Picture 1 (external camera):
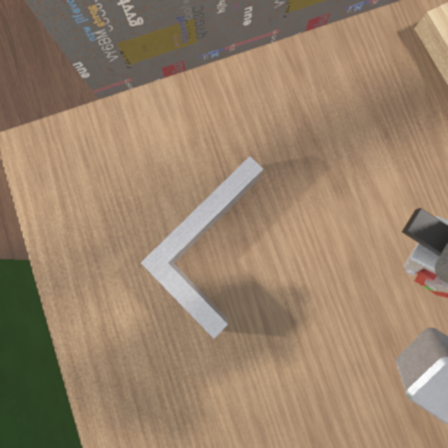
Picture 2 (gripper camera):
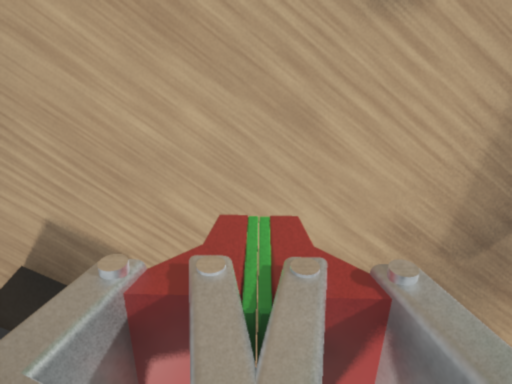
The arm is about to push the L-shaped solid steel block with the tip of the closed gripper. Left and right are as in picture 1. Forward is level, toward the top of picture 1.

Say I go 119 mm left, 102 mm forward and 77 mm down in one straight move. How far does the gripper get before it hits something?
About 131 mm
